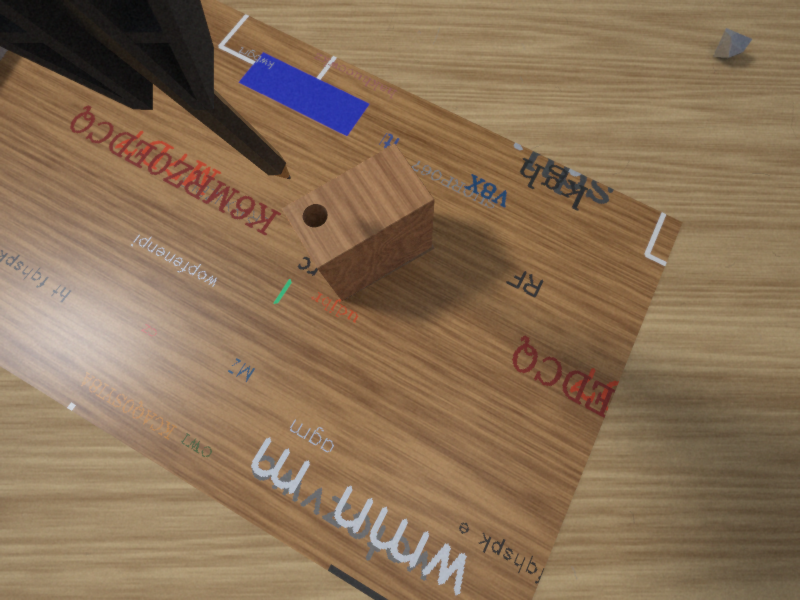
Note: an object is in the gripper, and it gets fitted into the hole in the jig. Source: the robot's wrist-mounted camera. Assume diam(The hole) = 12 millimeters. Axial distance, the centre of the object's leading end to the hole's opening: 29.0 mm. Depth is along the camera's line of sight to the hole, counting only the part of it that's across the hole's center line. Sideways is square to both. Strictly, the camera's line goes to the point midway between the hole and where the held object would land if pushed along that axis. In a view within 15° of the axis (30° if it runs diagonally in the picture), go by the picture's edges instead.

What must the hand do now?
Tilt the object's tail end 9° right and 9° farther from the camera, pivoting on its leading end. Move the object 0.2 cm right and 0.5 cm closer to the camera. Then slide it straight in.
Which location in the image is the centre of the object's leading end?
(289, 178)
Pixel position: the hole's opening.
(315, 215)
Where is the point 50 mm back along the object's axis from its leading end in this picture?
(229, 124)
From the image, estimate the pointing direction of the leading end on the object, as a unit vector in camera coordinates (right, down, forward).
[0.09, 0.02, 1.00]
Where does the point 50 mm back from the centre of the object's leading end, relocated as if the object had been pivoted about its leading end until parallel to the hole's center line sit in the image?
(239, 91)
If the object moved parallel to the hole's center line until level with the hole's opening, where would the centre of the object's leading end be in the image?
(308, 209)
